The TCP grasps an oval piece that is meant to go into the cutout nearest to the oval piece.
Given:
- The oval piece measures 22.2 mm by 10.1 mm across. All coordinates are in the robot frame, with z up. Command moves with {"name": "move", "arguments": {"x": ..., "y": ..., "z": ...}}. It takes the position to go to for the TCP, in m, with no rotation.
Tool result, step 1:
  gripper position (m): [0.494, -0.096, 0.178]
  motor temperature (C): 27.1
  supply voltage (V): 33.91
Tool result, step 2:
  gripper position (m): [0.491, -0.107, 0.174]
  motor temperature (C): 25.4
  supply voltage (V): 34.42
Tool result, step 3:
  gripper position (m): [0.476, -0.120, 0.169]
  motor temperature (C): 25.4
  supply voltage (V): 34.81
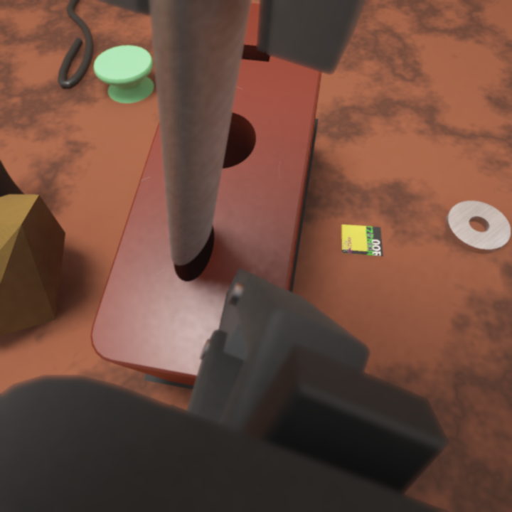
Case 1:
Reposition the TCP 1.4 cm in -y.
{"name": "move", "arguments": {"x": 0.476, "y": -0.134, "z": 0.169}}
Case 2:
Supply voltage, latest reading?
34.81 V
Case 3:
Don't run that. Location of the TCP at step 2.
[0.491, -0.107, 0.174]
